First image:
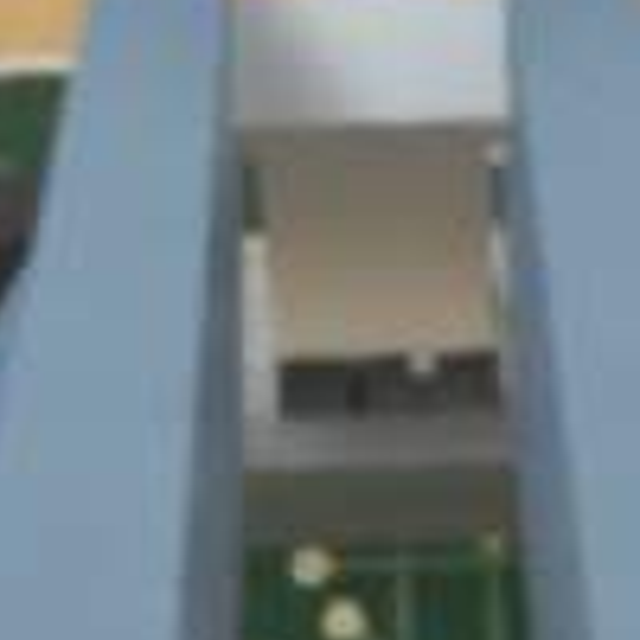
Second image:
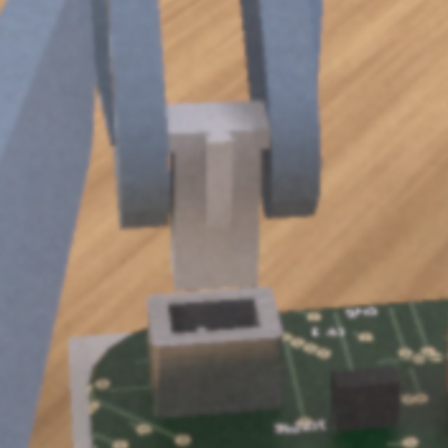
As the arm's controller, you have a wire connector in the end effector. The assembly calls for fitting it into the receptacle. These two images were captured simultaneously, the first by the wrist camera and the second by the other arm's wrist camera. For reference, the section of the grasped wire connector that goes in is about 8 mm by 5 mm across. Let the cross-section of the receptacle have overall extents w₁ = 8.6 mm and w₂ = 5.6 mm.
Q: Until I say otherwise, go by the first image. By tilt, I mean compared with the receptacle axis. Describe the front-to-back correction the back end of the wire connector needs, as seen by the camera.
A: Leaning toward the camera

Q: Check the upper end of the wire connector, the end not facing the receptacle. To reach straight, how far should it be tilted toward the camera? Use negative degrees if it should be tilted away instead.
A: 4°
